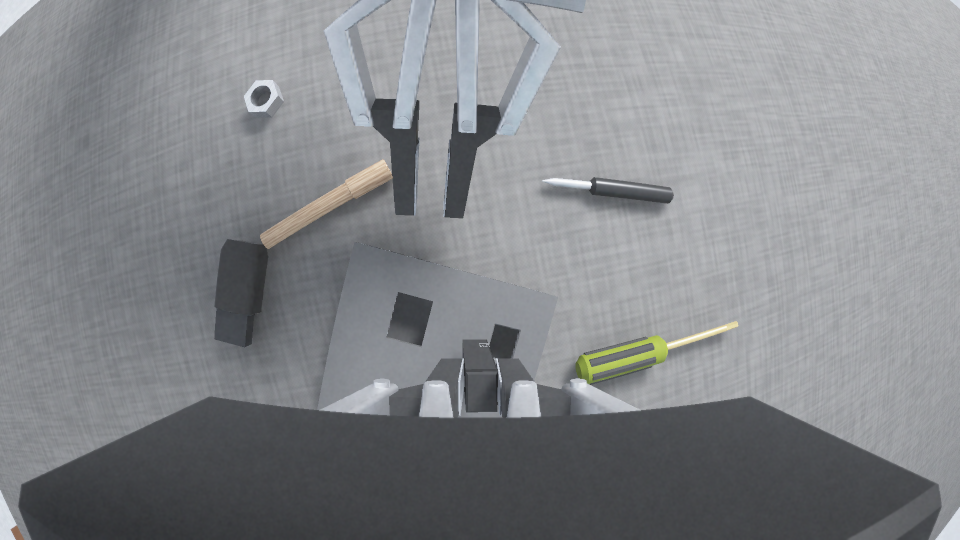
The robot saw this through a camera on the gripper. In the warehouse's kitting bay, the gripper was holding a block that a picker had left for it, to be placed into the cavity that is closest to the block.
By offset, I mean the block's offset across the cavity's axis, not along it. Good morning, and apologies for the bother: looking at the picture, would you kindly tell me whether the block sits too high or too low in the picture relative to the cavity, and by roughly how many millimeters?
Too low, by 3 mm
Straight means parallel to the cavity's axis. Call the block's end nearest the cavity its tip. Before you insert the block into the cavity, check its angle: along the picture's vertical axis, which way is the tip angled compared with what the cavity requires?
Up
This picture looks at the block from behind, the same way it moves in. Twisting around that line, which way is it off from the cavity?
Counterclockwise.
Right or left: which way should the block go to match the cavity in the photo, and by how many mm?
Right, 14 mm
